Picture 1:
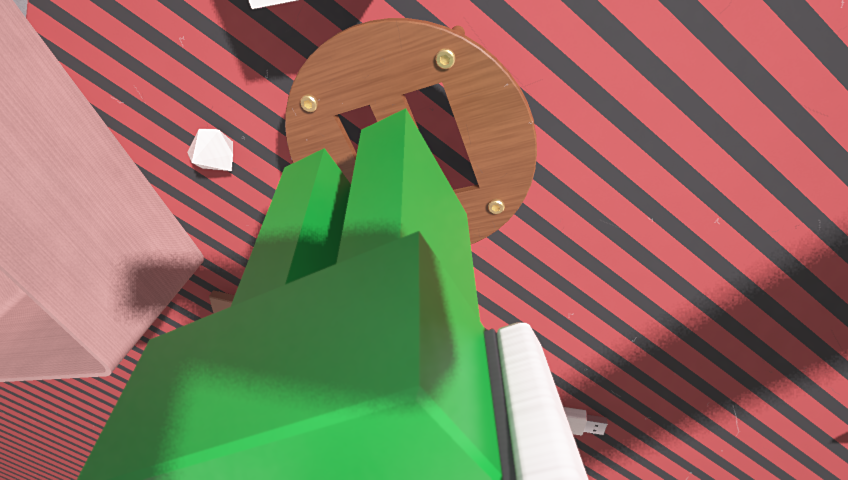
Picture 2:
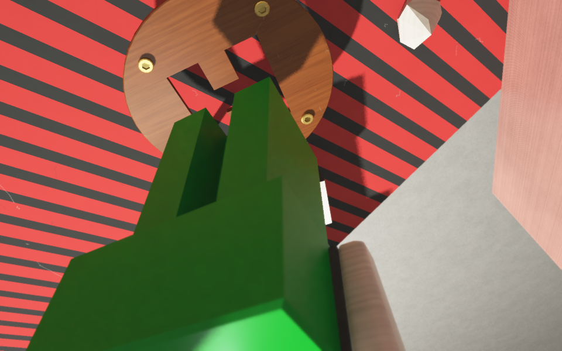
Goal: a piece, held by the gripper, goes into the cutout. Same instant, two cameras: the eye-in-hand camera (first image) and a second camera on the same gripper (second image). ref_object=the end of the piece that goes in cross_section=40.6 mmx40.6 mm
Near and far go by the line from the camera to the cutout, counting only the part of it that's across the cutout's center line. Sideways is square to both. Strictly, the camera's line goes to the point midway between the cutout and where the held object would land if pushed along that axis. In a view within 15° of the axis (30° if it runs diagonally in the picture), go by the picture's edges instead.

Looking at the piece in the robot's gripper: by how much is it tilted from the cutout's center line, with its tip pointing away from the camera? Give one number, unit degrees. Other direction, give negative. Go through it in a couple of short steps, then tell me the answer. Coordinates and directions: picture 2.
If it were straight, the piece would be seen about 37° from end-on
It's seen about 35° from end-on
Its back end leans 37 - 35 = 2° toward the camera, so its tip points away from the camera
=> 2
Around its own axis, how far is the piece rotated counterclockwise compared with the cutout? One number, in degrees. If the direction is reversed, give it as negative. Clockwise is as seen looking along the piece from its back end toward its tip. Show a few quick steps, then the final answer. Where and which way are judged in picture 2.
Across its tip, its midline runs from [207, 157] to [292, 120]
Matched to the cutout, that would run from [205, 154] to [294, 124]
So it's rolled about 6° counterclockwise
=> 6
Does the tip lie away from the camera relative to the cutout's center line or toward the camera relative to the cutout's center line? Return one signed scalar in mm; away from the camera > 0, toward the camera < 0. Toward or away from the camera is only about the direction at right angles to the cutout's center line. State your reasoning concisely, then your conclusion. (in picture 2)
Picture 2: tip at [248, 139], cutout at [233, 96]
Picture 1: tip at [379, 189], cutout at [407, 152]
Let g be the gap along the axis, d the offset away from picture 2's camera, and s the offset to the right in picture 2
s ≈ 1.8 mm
In picture 2 it looks 17.7 mm out along the axis: 0.5 g + 0.87 d - 0.01 s = 17.7
In picture 1 it looks 13.9 mm out along the axis: 0.53 g - 0.73 d + 0.43 s = 13.9
Solving: g = 29.5 mm, d = 3.4 mm
=> 3.4
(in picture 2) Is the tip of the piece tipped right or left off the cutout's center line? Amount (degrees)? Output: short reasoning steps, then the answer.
Tip at [248, 139]
50 mm back along its center line: [239, 237]
If it were straight, that would be at [273, 237]
The difference has a component of 33.5 px left
At about 3.38 px/mm, that's 33.5 / 3.38 = 9.9 mm
Its back end leans asin(9.9 / 50) = 11° that way, so its tip points right
=> right, 11°
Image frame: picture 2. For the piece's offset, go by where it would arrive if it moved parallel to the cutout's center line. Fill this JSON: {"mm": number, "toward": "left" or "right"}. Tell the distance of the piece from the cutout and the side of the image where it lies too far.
{"mm": 1.8, "toward": "right"}
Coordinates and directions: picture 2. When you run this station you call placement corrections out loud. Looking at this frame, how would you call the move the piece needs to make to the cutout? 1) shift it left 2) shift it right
1
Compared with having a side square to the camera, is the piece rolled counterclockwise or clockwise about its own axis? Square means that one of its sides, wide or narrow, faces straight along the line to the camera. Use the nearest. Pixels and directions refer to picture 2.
counterclockwise
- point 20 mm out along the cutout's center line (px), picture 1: [394, 182]
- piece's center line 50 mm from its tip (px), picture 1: [366, 313]
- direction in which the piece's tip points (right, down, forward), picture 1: [-0.01, -0.65, 0.76]
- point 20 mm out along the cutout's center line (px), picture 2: [239, 120]
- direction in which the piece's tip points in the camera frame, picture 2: [-0.01, -0.65, 0.76]
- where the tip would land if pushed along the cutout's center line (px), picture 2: [238, 101]
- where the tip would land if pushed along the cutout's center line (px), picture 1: [401, 144]
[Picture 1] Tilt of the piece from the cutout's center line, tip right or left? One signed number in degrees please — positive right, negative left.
-11
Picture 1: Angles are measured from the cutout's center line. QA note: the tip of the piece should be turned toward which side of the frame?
Right
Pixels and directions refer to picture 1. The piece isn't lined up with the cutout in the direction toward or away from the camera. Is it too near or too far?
Too near
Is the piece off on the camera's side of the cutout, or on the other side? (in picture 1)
the camera's side
